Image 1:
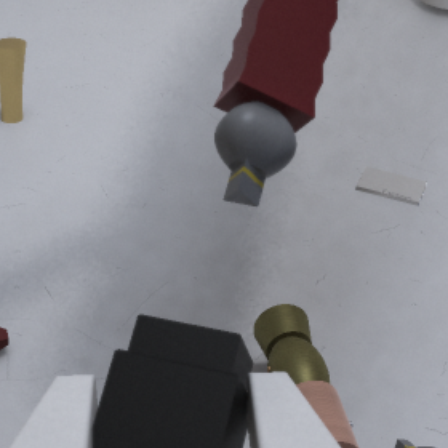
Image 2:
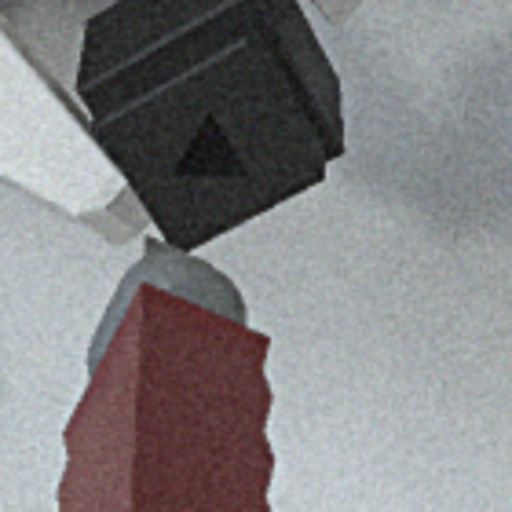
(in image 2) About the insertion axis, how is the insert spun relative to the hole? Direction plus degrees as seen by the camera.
CCW 33°
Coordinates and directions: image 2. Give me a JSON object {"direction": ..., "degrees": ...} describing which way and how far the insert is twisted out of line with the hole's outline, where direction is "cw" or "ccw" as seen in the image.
{"direction": "ccw", "degrees": 33}
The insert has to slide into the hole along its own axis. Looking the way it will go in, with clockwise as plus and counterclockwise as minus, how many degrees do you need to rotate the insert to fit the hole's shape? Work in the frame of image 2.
+33°
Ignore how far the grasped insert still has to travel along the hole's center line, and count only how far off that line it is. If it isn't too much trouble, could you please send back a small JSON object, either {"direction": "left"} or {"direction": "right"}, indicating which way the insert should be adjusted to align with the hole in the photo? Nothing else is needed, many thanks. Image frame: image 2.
{"direction": "right"}
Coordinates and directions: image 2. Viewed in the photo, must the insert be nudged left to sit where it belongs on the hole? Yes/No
No
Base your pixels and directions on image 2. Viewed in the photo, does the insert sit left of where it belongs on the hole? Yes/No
Yes
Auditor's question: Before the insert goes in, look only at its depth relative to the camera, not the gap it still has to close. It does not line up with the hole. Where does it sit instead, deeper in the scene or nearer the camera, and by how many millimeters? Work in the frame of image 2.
Nearer the camera, 1.7 mm
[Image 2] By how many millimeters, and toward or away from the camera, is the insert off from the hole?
1.7 mm toward the camera.
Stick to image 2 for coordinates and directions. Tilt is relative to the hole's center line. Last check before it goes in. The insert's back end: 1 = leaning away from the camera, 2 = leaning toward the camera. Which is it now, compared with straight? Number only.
1
